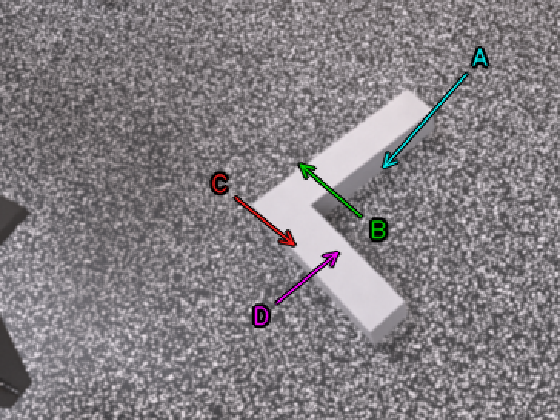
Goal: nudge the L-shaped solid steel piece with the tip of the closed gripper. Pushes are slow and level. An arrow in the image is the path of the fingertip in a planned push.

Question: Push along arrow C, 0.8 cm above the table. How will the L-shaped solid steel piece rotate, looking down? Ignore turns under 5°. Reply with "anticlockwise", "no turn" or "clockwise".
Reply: anticlockwise
